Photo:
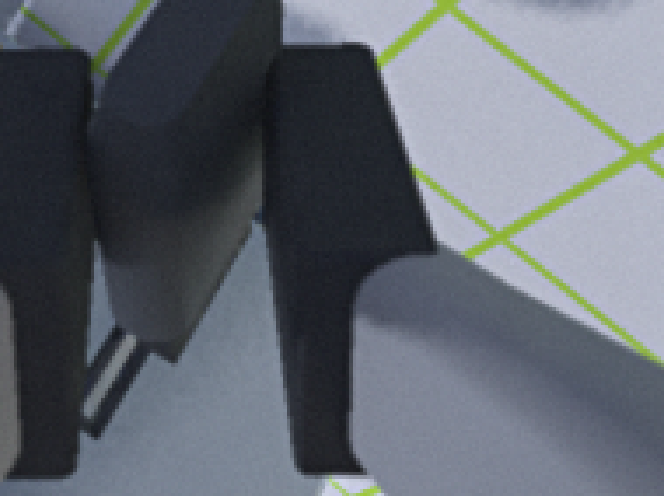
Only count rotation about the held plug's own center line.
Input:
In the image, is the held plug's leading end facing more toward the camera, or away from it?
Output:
away
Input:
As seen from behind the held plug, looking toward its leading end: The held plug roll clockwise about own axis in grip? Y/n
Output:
yes
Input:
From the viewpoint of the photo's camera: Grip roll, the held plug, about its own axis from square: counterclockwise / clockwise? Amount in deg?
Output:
31 degrees clockwise
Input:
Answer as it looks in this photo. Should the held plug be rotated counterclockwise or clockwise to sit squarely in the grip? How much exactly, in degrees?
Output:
31 degrees counterclockwise
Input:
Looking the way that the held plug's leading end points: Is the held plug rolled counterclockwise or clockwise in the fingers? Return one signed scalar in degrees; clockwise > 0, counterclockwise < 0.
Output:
31
